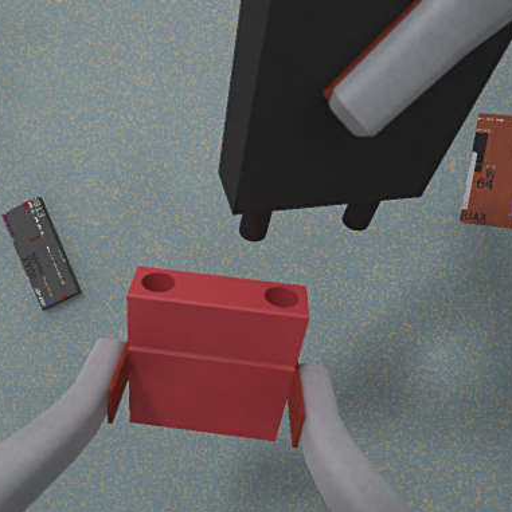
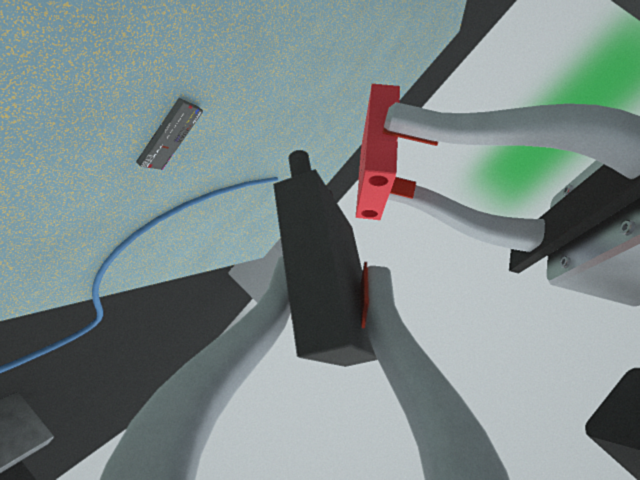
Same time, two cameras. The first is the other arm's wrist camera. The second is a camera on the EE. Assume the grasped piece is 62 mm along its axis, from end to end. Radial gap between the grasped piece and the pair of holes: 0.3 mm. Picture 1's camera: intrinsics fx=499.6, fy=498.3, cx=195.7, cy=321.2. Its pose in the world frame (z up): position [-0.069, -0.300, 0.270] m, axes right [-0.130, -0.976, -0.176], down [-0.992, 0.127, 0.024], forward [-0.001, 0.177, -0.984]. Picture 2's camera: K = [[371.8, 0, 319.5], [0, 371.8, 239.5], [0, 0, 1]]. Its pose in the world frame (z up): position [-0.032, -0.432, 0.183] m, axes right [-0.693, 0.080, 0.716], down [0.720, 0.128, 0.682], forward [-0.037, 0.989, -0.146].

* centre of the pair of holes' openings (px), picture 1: (219, 289)
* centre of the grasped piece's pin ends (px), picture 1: (304, 228)
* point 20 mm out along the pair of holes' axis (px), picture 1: (230, 202)
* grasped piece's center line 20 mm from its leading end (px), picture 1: (328, 159)
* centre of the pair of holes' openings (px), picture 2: (373, 198)
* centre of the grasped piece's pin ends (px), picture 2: (312, 175)
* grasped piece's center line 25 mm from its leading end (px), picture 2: (324, 239)
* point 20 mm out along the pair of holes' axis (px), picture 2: (370, 245)
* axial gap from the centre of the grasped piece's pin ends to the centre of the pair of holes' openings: 4.0 mm
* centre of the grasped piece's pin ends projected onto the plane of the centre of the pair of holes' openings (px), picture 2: (313, 166)
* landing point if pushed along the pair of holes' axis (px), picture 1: (301, 242)

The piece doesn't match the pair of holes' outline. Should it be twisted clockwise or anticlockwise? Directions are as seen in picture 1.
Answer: clockwise

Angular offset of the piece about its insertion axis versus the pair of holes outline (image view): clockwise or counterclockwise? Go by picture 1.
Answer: counterclockwise

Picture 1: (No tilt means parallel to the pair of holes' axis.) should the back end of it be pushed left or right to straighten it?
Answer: left

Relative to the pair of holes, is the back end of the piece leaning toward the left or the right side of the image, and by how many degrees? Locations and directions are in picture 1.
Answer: Toward the right side, 3 degrees

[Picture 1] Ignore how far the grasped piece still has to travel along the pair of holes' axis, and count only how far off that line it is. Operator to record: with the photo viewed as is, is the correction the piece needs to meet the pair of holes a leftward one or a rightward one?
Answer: Leftward

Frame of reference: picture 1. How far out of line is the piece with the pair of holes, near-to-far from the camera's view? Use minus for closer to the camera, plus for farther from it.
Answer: +25.3 mm

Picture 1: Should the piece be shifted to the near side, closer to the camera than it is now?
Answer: Yes

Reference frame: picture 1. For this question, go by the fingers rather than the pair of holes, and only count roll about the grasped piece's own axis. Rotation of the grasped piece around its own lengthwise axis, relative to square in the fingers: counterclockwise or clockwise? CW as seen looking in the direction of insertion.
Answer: counterclockwise

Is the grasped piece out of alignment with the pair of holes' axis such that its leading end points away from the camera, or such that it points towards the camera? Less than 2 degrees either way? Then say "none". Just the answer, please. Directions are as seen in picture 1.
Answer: away

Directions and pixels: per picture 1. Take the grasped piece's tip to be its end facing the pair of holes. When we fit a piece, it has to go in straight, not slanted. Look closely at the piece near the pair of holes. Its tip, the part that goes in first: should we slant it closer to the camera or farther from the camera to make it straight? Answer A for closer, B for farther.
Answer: A

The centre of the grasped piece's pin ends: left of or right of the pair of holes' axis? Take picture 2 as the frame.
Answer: left

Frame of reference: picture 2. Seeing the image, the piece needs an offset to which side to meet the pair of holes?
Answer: The right

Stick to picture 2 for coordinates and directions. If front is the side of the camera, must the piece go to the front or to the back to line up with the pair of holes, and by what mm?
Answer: To the back, 18.6 mm.

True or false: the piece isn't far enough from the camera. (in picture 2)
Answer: True
